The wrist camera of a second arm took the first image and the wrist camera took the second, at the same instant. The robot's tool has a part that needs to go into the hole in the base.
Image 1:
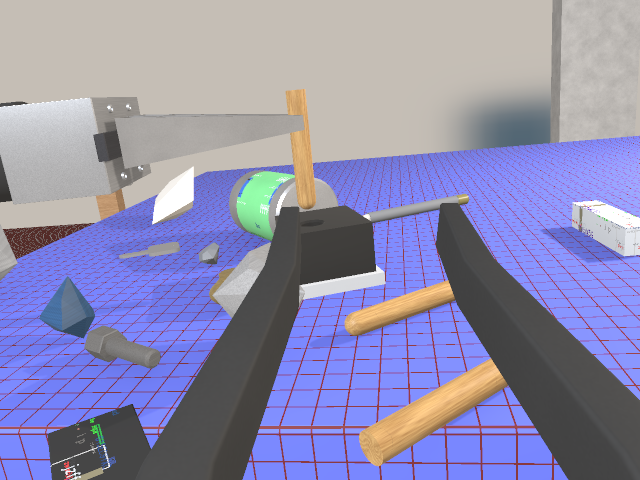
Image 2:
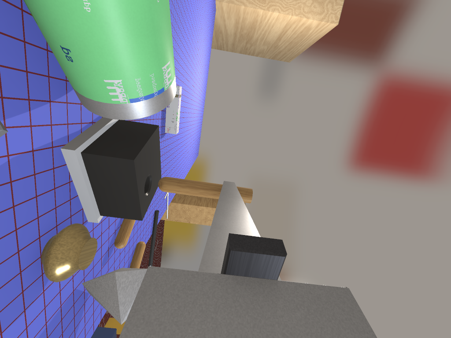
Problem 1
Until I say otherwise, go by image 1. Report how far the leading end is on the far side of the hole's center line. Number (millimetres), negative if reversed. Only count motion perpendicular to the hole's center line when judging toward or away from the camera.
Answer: 3.9

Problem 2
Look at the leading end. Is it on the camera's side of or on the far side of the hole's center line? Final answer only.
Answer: far side

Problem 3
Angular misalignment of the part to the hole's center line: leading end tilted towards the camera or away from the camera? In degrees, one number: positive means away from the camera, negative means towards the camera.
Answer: 0

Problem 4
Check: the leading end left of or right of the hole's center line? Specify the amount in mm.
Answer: left, 1.6 mm
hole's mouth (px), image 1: (311, 223)
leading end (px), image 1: (307, 209)
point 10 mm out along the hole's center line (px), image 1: (310, 208)
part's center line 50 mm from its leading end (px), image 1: (299, 133)
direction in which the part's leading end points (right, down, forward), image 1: [0.09, 0.96, 0.27]
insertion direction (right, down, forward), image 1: [0.10, 0.96, 0.27]
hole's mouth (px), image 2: (148, 185)
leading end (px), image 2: (158, 183)
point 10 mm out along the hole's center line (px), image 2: (160, 186)
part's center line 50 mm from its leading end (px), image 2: (219, 191)
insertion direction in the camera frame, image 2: [-0.99, -0.14, -0.06]
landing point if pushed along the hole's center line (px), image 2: (147, 181)
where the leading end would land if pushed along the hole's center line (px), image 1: (309, 221)

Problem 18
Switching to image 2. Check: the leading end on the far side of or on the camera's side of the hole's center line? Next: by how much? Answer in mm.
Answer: camera's side, 3.4 mm
